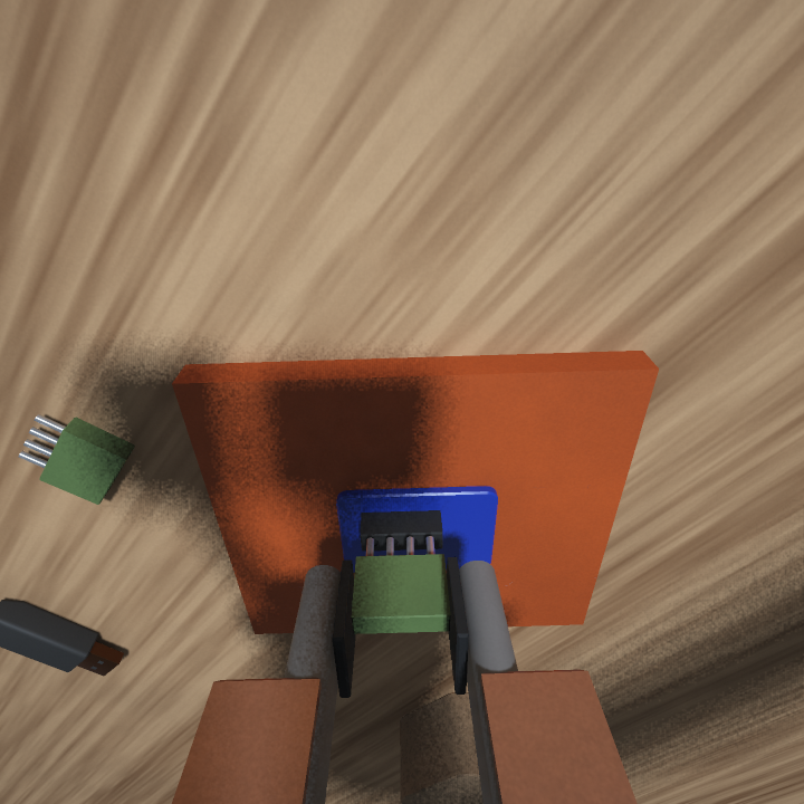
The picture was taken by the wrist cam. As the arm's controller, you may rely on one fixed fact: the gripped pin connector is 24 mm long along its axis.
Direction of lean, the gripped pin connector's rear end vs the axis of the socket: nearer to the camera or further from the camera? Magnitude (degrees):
further, 0.1°
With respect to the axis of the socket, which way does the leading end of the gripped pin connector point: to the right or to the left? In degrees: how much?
right, 0.1°
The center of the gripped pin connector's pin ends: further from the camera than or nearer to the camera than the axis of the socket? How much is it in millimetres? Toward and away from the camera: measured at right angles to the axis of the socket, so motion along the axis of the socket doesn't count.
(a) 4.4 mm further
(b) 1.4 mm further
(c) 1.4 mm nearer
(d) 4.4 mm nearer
d
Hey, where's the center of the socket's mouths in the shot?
[401, 542]
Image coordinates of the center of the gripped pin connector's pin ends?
[400, 539]
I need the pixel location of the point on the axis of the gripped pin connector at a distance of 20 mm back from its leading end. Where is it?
[401, 609]
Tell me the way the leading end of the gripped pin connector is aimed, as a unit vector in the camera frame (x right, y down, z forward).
[-0.01, -0.56, 0.83]
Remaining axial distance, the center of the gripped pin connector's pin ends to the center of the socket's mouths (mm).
2.7 mm
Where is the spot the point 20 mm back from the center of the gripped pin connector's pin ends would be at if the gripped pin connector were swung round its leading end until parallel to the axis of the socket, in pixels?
[401, 609]
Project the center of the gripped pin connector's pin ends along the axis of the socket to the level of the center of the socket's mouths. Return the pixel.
[400, 531]
